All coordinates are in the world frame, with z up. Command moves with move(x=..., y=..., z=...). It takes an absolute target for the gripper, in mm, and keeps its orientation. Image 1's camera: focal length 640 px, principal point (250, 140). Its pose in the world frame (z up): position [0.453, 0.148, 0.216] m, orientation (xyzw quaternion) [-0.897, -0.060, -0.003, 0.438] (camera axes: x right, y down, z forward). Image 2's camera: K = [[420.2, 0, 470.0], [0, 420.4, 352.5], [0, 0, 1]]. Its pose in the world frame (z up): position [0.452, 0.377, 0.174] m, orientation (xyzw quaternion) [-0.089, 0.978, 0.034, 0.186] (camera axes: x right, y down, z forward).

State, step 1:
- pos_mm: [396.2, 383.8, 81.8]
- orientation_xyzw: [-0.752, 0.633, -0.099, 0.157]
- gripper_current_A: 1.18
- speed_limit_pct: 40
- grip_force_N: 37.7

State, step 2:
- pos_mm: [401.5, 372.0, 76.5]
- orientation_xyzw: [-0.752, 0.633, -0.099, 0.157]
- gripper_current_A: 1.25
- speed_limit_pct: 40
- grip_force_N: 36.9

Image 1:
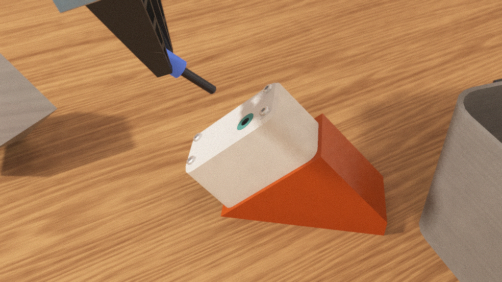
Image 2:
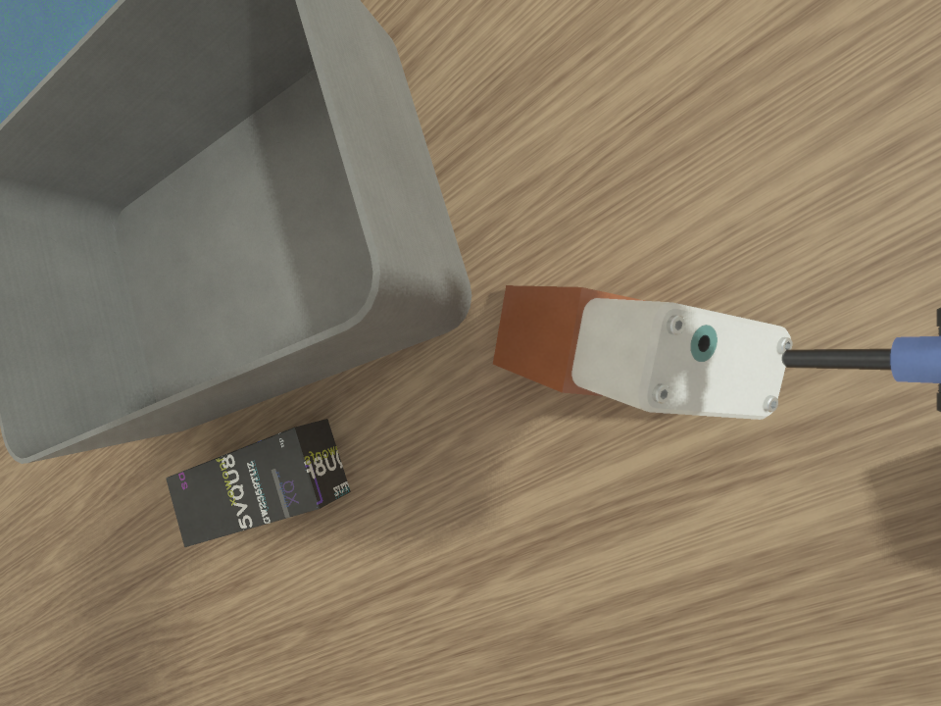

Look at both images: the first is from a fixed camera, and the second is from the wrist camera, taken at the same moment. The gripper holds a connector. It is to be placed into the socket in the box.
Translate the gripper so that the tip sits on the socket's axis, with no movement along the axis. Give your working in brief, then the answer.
Now at [401.5, 372.0, 76.5]
Move by [0.0, -0.6, 0.0]
x: 401.5 + 0.0 = 401.5
y: 372.0 - 0.6 = 371.4
z: 76.5 + 0.0 = 76.5
Answer: move(x=401.5, y=371.4, z=76.5)

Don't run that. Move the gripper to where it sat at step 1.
move(x=396.2, y=383.8, z=81.8)
